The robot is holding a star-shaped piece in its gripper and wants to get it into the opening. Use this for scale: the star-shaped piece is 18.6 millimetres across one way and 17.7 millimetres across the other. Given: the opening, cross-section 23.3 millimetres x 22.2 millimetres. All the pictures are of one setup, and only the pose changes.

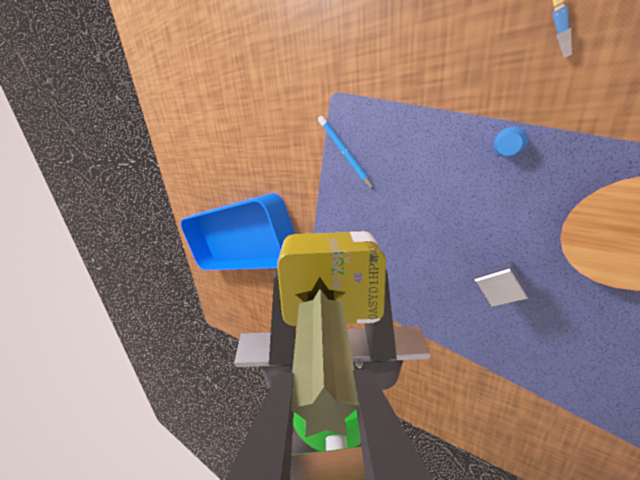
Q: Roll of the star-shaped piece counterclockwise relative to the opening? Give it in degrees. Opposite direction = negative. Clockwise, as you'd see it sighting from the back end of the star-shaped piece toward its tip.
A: 0.0
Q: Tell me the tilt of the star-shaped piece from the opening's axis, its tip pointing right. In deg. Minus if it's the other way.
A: 0.0
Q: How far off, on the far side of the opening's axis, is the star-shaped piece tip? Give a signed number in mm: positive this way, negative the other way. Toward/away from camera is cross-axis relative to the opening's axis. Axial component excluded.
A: 0.0
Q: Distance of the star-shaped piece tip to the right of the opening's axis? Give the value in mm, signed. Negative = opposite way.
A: 0.0
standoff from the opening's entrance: 6.9 mm

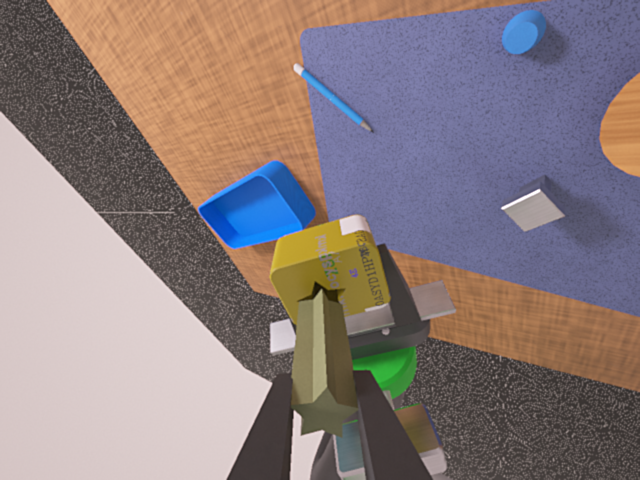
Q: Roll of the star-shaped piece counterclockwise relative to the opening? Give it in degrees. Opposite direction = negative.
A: -22.8
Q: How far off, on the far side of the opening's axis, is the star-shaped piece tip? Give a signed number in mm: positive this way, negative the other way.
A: -0.9
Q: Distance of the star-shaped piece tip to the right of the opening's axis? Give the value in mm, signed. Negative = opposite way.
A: -1.6
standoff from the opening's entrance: 5.9 mm

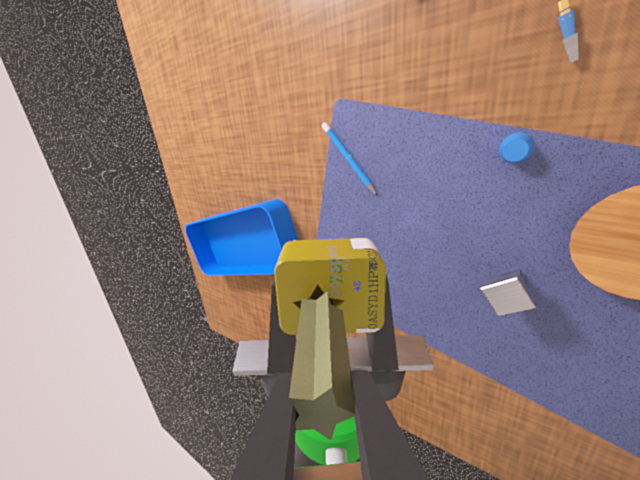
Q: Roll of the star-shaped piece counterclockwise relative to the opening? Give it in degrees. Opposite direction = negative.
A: -20.3
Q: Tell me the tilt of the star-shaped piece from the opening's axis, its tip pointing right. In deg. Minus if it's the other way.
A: 0.0
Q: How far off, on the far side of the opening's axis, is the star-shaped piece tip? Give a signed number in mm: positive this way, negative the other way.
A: -0.8
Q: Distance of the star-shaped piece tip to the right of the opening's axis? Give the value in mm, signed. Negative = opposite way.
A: 0.7
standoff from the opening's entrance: 2.7 mm

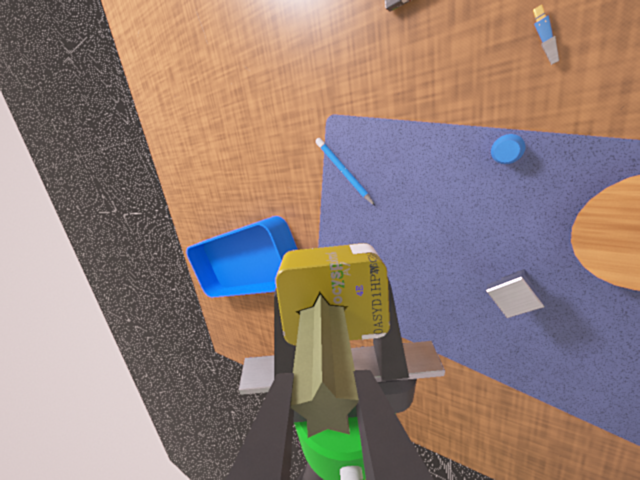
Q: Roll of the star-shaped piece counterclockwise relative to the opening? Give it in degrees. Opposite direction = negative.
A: 0.0
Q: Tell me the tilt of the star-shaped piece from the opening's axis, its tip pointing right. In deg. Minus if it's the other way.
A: 0.1
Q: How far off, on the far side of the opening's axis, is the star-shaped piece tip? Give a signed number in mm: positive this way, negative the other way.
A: -0.7
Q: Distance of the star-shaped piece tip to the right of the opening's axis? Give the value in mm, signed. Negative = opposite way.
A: 0.1
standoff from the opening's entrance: 0.2 mm

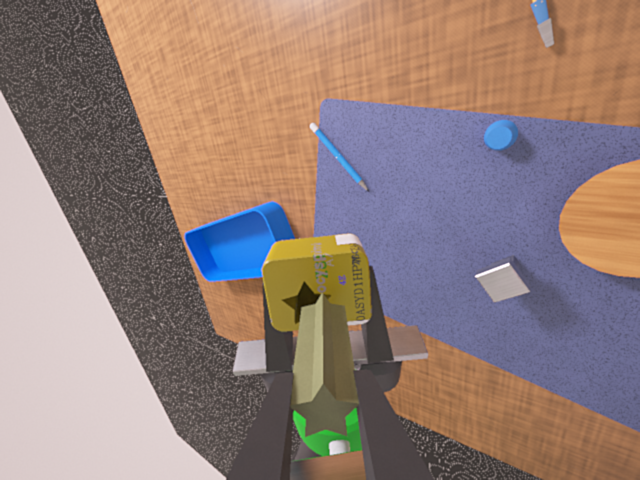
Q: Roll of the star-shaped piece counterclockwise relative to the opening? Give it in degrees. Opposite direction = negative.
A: -3.4
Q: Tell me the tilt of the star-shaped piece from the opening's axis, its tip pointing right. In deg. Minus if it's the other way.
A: 0.8
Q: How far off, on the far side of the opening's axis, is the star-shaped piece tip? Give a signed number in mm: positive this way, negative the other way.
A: -0.4
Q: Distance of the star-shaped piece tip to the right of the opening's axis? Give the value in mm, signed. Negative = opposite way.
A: 7.3
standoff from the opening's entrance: 7.3 mm

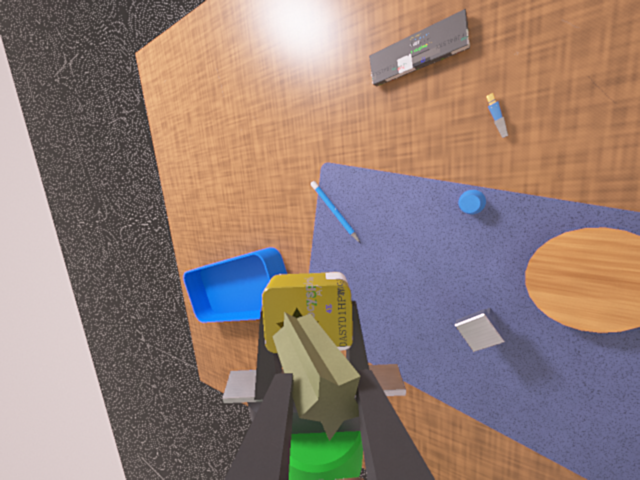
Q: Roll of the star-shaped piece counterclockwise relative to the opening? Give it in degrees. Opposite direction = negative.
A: 23.5
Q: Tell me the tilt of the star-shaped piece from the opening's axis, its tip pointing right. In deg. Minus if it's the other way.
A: -15.9
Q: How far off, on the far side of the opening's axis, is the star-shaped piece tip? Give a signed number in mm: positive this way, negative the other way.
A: -11.7
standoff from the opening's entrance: 27.4 mm
